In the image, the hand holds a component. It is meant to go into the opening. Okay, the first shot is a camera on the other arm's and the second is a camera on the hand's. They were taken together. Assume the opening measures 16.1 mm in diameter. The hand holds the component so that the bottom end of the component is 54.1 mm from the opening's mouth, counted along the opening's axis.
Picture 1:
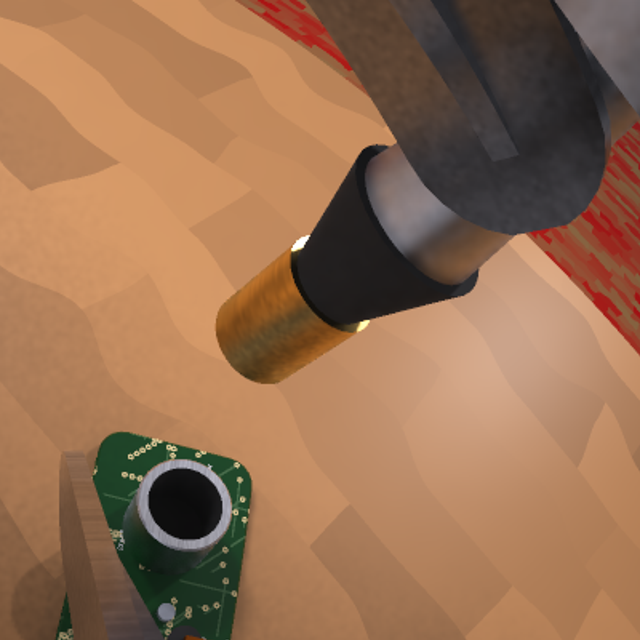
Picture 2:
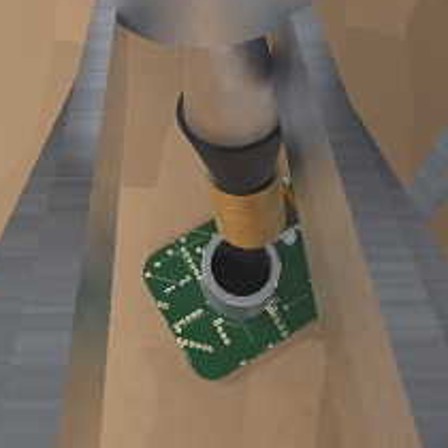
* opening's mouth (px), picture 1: [185, 503]
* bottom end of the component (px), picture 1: [253, 341]
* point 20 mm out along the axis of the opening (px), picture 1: [213, 462]
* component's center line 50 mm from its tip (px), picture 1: [505, 153]
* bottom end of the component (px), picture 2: [251, 219]
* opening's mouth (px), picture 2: [241, 265]
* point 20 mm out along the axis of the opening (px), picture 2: [245, 243]
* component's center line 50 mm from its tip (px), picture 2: [225, 51]
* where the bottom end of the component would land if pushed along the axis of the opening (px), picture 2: [238, 284]
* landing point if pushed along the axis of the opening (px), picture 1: [170, 485]
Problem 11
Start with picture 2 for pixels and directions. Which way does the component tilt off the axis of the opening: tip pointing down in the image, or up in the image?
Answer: down
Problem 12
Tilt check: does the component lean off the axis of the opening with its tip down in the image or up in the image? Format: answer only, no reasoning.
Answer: down
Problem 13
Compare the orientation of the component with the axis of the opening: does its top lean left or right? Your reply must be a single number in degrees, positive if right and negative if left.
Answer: -7
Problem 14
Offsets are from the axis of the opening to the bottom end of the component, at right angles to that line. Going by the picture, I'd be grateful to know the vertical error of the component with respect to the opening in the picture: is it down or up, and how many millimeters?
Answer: Down, 4.9 mm
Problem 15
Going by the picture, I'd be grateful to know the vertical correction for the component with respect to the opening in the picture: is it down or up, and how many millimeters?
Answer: Up, 4.9 mm
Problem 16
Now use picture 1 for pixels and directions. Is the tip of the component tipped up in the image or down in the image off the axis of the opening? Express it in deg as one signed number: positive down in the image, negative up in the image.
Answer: -6
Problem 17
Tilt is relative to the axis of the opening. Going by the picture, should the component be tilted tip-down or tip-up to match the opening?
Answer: tip-down
